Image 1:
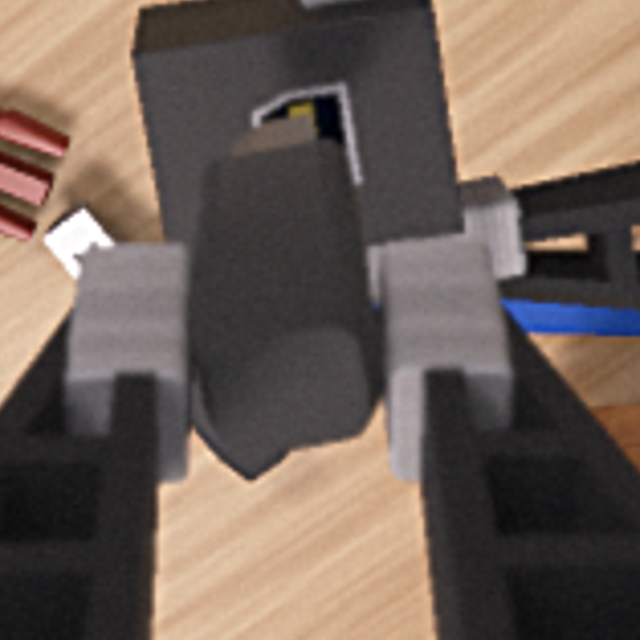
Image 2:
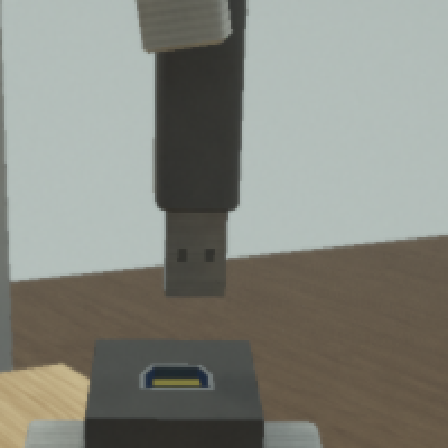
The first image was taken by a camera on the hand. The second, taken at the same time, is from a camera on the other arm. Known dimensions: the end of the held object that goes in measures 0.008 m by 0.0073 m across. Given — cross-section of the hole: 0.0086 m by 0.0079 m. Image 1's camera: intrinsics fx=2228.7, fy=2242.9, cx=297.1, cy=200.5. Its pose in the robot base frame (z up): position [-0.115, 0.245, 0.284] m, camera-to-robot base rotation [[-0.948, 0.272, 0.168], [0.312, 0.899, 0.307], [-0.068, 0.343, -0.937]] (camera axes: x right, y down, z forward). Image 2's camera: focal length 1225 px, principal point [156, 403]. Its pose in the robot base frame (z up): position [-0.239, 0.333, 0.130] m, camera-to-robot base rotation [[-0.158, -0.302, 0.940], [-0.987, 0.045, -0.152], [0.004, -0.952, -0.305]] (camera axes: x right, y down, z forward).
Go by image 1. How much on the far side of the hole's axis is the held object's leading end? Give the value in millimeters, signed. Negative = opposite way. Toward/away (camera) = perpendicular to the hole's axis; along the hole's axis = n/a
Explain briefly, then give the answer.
Image 1: tip at [279, 162], hole at [305, 140]
Image 2: tip at [193, 288], hole at [176, 376]
Let g be the gap along the axis, d the offset away from image 1's camera, and s the offset to the right in image 1
s ≈ -2.5 mm
In image 1 it looks 1.7 mm out along the axis: 0.3 g + 0.95 d + 0.02 s = 1.7
In image 2 it looks 11.9 mm out along the axis: 0.93 g + 0.03 d - 0.37 s = 11.9
Solving: g = 11.9 mm, d = -1.9 mm
Answer: -1.9
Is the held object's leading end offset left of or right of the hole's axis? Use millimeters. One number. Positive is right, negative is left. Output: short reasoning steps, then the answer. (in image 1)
Tip at [279, 162], hole at [305, 140]
Gap along the axis ≈ 11.8 mm
Pushed straight in, it lands at [277, 123]
Its miss has a component of 26.4 px left
Scale that way ≈ 10.49 px/mm
Offset = 26.4 / 10.49 = 2.5 mm
Answer: -2.5
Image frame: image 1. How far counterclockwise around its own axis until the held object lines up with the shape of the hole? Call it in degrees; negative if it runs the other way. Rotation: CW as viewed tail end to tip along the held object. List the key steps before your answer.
Across its tip, its midline runs from [239, 169] to [319, 154]
Matched to the hole, that would run from [239, 168] to [319, 155]
So it's rolled about 2° counterclockwise
Answer: -2
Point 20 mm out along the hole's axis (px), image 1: [310, 209]
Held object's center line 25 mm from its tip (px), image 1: [283, 259]
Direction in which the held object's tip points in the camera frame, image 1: [-0.02, -0.32, 0.95]
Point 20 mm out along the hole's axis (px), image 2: [178, 234]
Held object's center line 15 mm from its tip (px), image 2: [195, 178]
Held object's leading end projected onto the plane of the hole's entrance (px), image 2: [191, 370]
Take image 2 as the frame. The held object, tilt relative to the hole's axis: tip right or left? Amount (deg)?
0°
